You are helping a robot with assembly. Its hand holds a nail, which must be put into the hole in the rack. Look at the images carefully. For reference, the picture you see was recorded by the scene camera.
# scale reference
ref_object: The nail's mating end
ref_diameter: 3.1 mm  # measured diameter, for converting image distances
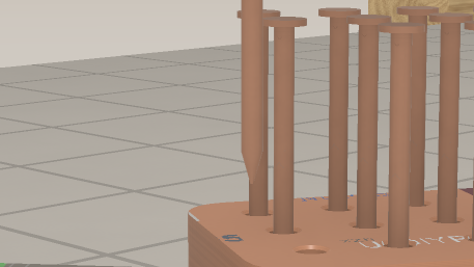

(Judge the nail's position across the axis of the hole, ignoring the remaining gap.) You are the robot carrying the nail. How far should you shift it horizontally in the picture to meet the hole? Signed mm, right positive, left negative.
+8.8 mm
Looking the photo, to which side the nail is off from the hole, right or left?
Left
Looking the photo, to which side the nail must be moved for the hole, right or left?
Right
